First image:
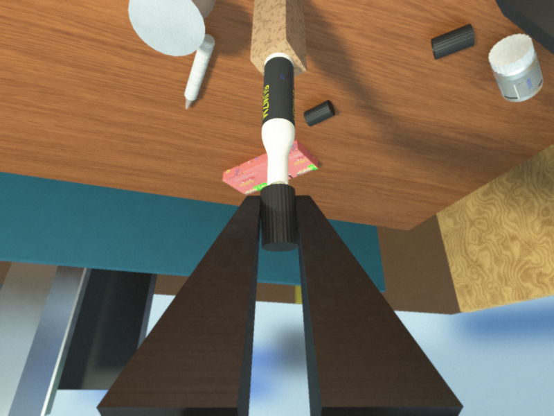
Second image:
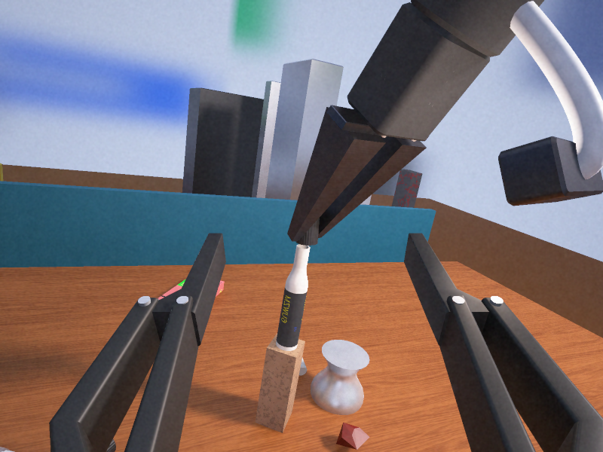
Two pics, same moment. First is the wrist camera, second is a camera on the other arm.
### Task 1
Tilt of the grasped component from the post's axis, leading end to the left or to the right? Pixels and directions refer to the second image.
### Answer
Right

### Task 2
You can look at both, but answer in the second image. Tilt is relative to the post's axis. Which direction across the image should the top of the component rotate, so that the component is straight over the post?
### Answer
Right

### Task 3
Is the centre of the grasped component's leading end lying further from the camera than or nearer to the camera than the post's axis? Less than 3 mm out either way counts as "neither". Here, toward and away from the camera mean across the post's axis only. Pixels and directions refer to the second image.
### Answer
neither

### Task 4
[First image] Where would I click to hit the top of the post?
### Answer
[277, 186]

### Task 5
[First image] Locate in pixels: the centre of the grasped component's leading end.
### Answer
[277, 191]

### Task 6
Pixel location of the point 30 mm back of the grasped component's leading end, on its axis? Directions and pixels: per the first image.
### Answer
[279, 244]

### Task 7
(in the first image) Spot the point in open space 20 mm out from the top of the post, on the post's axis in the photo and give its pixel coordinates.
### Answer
[277, 218]

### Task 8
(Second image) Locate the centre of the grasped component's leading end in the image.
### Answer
[306, 242]

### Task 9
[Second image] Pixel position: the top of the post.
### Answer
[303, 246]

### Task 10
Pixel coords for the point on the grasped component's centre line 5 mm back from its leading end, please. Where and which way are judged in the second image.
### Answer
[307, 236]

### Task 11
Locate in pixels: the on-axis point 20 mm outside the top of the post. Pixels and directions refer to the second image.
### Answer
[307, 224]

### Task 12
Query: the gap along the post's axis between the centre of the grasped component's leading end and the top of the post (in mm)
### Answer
5.1 mm

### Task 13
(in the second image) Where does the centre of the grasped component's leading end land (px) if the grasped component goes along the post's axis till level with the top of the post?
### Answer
[305, 247]

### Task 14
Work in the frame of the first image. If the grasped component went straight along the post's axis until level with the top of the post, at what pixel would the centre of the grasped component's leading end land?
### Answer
[277, 183]
